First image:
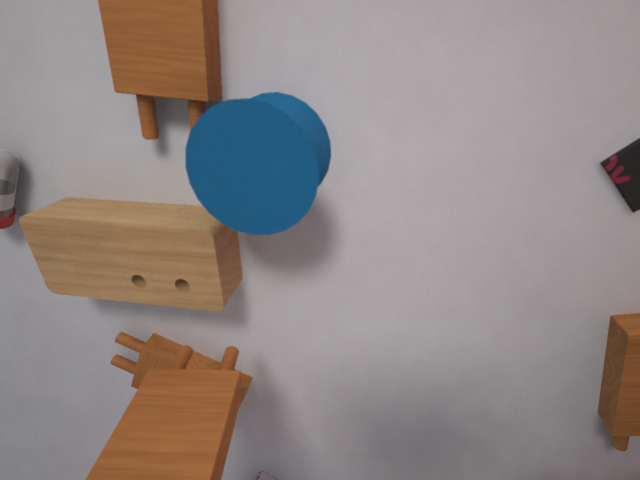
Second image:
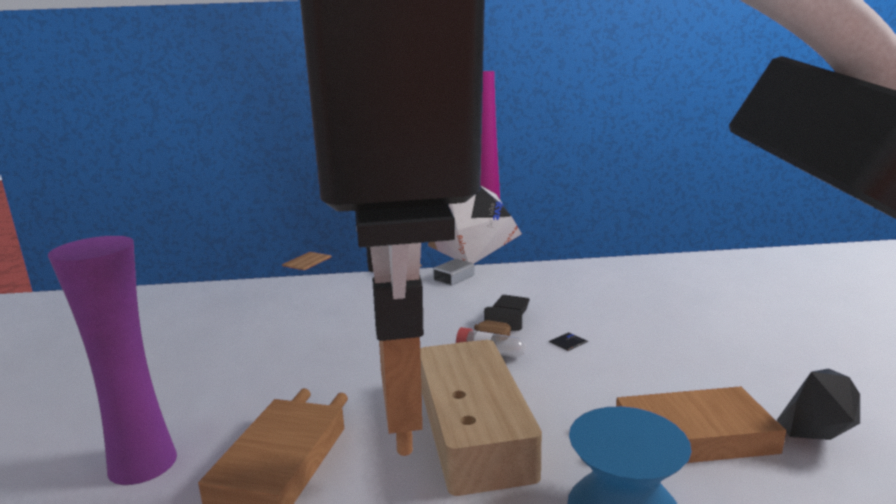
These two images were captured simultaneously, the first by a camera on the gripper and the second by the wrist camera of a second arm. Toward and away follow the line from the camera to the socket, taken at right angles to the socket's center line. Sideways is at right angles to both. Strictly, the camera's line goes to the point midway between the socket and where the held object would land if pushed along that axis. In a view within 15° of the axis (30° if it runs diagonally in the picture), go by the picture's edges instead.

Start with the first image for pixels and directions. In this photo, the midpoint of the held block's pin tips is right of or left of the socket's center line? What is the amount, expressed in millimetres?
Right, 32.9 mm
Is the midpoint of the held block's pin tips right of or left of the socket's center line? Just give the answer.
Right
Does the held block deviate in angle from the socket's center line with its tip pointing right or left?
Left
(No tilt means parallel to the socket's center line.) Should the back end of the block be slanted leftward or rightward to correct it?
It should be slanted leftward.
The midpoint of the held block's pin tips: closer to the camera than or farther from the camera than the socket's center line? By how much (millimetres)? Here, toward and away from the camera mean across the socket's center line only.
Farther, 9.5 mm
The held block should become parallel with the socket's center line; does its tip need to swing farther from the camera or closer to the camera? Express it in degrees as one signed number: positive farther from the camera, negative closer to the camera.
-6
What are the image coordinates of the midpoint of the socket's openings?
[160, 283]
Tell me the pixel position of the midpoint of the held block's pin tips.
[209, 349]
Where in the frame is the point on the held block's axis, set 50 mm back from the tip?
[159, 473]
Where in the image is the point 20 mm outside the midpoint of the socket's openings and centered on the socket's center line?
[129, 314]
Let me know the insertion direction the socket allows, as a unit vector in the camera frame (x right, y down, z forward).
[0.16, -0.45, 0.88]
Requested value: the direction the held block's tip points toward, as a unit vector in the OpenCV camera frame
[0.01, -0.45, 0.89]
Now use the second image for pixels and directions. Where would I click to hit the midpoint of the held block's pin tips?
[401, 432]
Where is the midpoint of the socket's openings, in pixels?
[463, 407]
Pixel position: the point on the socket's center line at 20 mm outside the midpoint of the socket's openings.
[461, 364]
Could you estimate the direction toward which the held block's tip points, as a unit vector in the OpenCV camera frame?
[0.00, 0.89, 0.46]
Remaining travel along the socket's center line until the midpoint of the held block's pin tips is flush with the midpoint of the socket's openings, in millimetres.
6.0 mm
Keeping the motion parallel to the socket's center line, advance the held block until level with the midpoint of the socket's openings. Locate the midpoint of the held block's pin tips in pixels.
[402, 445]
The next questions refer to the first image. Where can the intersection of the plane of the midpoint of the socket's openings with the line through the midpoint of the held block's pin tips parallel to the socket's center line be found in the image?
[215, 339]
